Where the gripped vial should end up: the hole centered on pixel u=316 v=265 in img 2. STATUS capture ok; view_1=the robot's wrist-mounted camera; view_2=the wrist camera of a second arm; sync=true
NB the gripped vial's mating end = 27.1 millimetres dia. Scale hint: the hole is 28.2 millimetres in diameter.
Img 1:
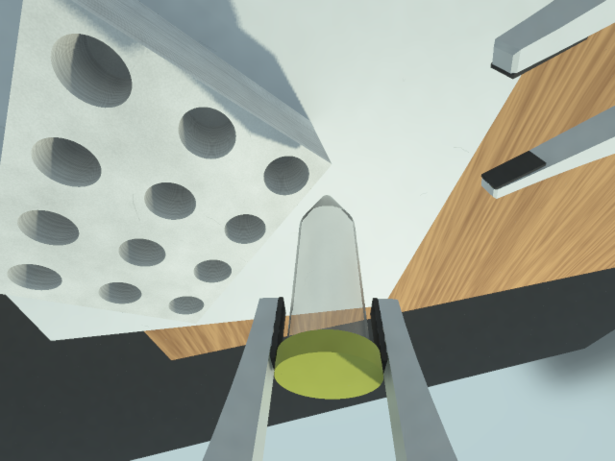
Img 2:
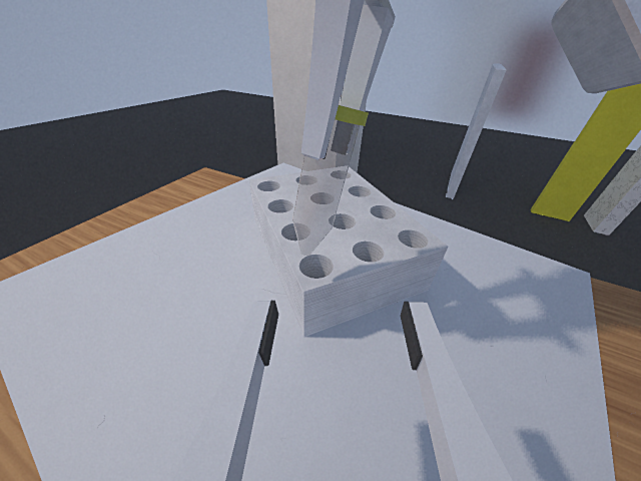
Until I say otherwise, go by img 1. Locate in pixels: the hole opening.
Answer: (286, 176)
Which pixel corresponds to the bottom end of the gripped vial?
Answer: (326, 200)
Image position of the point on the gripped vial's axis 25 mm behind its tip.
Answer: (327, 229)
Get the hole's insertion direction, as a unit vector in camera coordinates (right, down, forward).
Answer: [-0.20, -0.69, 0.70]
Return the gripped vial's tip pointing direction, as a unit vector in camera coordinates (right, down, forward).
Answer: [0.05, -0.65, 0.76]
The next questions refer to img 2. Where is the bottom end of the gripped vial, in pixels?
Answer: (305, 253)
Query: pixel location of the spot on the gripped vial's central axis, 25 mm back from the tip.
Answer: (312, 221)
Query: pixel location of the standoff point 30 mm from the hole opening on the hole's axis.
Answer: (317, 237)
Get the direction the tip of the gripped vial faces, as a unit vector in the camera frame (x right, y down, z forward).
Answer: [-0.22, 0.86, 0.46]
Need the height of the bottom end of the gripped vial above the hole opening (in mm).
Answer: 28.0
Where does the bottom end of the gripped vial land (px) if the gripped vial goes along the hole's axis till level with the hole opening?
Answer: (305, 280)
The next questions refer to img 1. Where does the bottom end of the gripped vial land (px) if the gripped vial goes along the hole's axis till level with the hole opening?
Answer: (315, 172)
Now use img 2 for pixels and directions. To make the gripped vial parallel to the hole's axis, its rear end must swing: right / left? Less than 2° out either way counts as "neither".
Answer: left
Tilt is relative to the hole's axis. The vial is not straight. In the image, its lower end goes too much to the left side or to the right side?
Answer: left
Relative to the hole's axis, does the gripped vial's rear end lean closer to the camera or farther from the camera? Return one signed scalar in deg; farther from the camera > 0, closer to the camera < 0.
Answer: 11
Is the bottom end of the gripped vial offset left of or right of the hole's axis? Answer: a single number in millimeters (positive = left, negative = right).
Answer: 8.3
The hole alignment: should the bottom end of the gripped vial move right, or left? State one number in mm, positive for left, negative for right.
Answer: -8.3
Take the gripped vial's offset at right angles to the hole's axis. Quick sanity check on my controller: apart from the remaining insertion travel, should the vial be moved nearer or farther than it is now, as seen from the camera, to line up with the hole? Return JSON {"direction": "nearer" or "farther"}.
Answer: {"direction": "farther"}
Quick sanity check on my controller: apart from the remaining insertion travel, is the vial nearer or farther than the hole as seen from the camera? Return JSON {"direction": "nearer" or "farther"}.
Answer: {"direction": "nearer"}
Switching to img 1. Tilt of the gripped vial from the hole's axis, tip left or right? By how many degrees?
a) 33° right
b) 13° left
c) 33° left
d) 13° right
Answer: d
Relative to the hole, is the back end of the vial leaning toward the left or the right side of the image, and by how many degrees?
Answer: Toward the left side, 13 degrees
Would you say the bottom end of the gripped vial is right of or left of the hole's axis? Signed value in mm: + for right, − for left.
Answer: 17.6
